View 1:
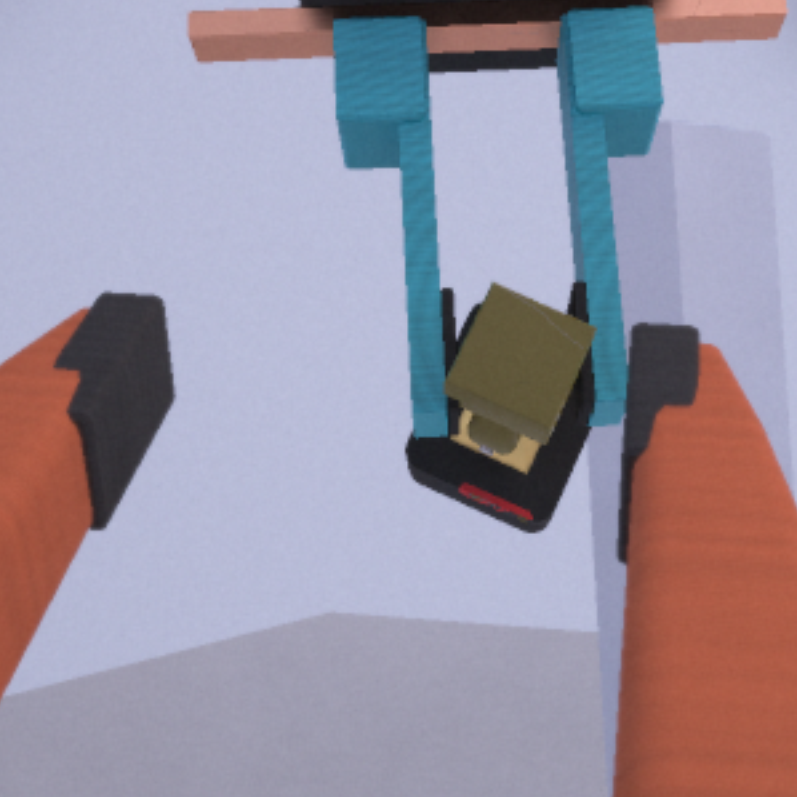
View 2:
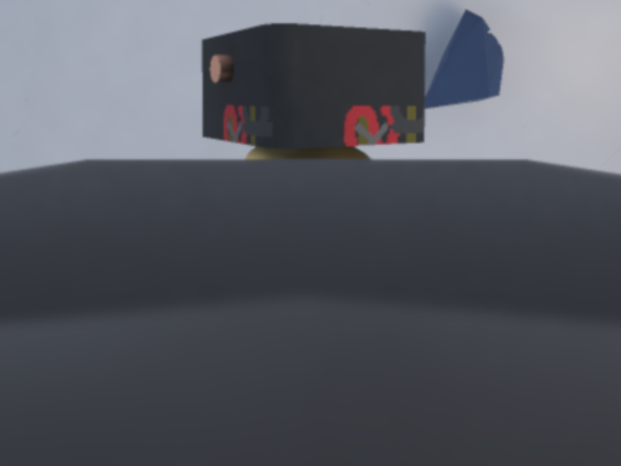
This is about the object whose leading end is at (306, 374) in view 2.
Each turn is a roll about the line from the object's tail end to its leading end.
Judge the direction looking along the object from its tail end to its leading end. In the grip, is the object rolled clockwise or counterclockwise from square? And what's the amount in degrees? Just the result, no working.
28° counterclockwise
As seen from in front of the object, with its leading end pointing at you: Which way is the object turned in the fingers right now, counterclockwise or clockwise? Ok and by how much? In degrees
28° clockwise
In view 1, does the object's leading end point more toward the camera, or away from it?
Toward
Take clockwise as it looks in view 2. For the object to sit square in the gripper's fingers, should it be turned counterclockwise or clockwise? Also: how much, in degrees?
28° clockwise
